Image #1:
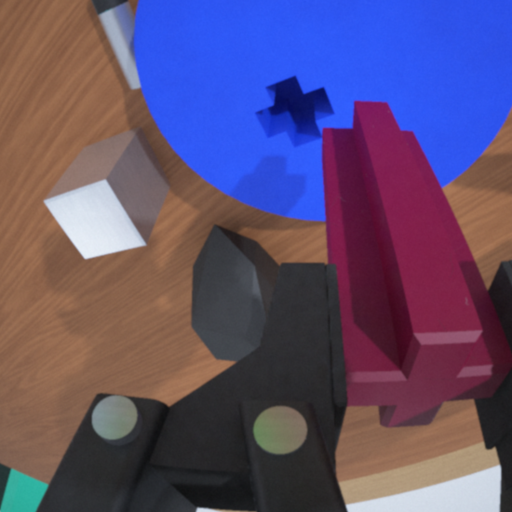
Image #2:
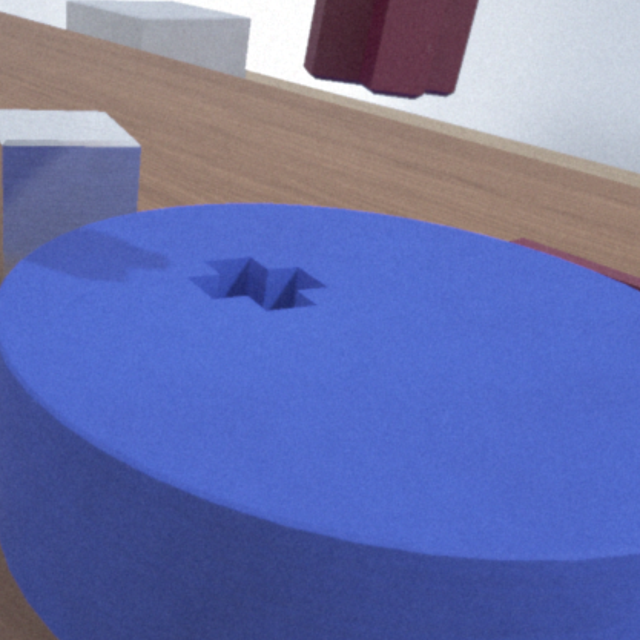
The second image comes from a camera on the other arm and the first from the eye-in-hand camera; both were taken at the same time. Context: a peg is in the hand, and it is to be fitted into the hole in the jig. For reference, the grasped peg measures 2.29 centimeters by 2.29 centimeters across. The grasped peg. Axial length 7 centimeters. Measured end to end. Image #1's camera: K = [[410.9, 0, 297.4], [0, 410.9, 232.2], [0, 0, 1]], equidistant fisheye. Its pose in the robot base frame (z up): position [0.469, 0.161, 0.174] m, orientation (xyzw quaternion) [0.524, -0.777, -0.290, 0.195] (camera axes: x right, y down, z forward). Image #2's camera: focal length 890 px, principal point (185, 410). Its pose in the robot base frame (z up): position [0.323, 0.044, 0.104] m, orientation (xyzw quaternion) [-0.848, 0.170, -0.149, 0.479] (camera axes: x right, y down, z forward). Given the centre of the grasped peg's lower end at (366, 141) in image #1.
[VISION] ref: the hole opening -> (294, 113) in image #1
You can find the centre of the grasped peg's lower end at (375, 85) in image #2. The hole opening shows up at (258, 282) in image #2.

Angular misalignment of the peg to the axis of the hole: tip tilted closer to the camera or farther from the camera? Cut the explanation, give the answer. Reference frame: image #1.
farther
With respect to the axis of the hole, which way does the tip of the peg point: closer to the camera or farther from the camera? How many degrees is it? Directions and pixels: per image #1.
farther, 2°
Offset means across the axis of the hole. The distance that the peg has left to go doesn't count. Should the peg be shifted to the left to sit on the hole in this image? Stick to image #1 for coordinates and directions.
Yes
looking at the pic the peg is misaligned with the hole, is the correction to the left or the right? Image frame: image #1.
to the left
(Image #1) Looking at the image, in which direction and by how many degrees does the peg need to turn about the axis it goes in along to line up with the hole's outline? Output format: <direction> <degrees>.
counterclockwise 22
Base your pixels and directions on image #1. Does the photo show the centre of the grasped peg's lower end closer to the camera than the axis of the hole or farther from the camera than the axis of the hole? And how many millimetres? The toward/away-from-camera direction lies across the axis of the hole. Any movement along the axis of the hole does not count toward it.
closer, 8 mm
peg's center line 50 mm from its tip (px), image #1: (403, 283)
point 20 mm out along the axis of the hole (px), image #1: (294, 139)
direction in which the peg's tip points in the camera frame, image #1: [0.02, -0.62, 0.78]
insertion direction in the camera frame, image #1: [0.00, -0.65, 0.76]
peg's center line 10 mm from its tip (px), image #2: (391, 17)
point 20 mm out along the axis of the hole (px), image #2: (272, 182)
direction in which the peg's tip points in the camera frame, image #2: [-0.13, 0.87, 0.48]
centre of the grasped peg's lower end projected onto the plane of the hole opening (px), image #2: (331, 324)
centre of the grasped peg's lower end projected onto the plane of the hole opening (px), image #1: (349, 85)
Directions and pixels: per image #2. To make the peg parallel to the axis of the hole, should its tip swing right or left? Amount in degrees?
right, 2°
